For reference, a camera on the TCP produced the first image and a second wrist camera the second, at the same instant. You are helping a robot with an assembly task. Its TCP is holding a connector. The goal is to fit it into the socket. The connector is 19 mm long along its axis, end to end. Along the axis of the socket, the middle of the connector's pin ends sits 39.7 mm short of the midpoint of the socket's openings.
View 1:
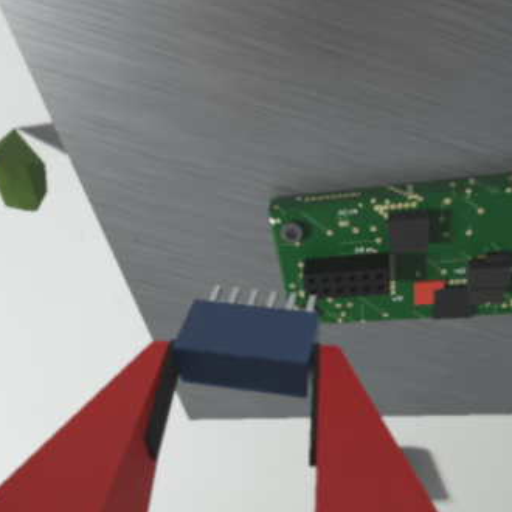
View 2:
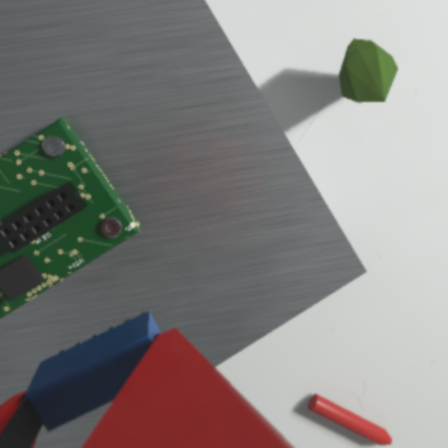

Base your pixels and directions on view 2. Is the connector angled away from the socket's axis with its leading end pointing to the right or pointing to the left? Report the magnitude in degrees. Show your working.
Leading end at [108, 340]
10 mm back along its center line: [103, 361]
If it were straight, that would be at [99, 362]
The difference has a component of 3.7 px to the right
At about 5.58 px/mm, that's 3.7 / 5.58 = 0.7 mm
Its rear end leans asin(0.7 / 10) = 4° that way, so its leading end points to the left
=> 4 degrees left
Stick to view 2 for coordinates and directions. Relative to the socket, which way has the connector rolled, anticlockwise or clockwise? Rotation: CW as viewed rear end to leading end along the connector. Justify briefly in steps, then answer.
Across its leading end, its midline runs from [64, 360] to [150, 320]
Matched to the socket, that would run from [68, 366] to [147, 314]
So it's rolled about 9° clockwise
=> clockwise
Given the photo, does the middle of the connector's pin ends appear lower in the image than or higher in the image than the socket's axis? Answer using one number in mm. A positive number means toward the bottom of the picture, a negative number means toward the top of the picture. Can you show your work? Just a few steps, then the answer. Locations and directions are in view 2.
Leading end at [108, 340], socket at [38, 219]
Gap along the axis ≈ 39.7 mm
Pushed straight in, it lands at [130, 279]
Its miss has a component of 62.8 px toward the bottom of the picture
Scale that way ≈ 3.62 px/mm
Offset = 62.8 / 3.62 = 17.3 mm
=> +17.3
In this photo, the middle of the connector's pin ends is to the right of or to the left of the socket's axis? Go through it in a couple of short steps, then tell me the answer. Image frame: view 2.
Leading end at [108, 340], socket at [38, 219]
Gap along the axis ≈ 39.7 mm
Pushed straight in, it lands at [130, 279]
Its miss has a component of 88.0 px to the right
Scale that way ≈ 3.86 px/mm
Offset = 88.0 / 3.86 = 22.8 mm
=> right
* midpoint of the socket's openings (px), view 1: [346, 284]
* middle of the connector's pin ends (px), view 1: [265, 300]
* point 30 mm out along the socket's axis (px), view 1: [339, 366]
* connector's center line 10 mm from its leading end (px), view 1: [253, 336]
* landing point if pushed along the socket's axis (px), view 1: [290, 190]
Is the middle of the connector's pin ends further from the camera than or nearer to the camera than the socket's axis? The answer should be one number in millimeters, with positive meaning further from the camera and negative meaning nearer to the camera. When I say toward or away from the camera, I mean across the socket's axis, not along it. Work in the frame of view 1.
-23.3
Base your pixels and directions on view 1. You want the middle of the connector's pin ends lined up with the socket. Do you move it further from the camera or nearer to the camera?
further
